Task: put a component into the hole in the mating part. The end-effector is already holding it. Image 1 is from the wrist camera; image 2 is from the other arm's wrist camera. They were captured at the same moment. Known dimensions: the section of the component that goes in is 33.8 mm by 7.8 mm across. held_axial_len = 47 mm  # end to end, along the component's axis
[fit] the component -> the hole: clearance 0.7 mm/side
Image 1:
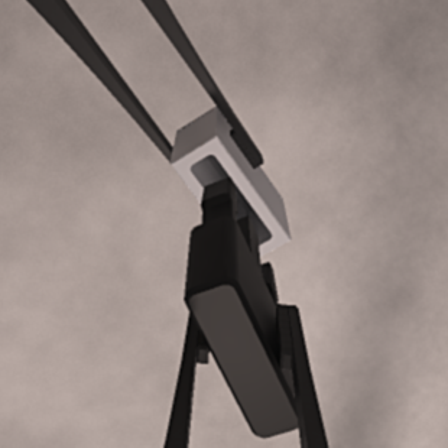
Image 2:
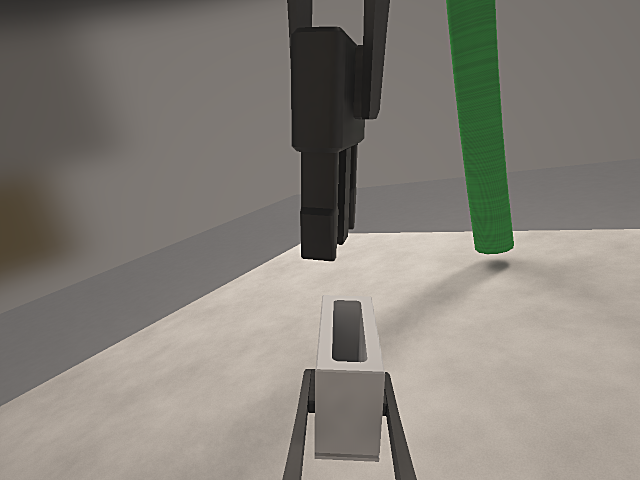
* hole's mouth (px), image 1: (231, 203)
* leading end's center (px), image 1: (239, 229)
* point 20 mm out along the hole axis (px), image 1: (233, 238)
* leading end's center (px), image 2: (331, 240)
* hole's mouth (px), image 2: (348, 326)
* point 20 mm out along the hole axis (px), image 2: (350, 262)
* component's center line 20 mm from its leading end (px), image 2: (332, 163)
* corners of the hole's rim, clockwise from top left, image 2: (333, 299), (360, 300), (367, 362), (331, 361)
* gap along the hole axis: 28.2 mm
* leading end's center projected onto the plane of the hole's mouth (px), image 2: (329, 336)
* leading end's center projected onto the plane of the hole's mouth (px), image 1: (236, 180)
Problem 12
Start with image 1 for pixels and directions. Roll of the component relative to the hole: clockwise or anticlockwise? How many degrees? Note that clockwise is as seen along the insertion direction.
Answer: 11° clockwise
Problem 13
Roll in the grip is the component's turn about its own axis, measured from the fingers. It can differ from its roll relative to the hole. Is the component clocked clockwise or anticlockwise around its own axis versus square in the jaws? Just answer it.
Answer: anticlockwise
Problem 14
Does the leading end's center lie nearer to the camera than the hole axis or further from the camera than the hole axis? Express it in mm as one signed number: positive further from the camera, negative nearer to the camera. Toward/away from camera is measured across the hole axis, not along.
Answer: -7.6
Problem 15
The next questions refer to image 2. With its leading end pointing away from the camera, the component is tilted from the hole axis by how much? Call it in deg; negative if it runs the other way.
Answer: 0
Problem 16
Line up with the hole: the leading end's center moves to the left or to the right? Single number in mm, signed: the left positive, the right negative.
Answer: -5.4
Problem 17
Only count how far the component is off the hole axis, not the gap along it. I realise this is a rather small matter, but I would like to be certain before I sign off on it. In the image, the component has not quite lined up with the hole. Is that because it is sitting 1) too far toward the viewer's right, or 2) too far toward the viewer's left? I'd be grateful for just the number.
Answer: 2
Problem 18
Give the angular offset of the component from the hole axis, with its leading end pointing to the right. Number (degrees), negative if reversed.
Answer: 0
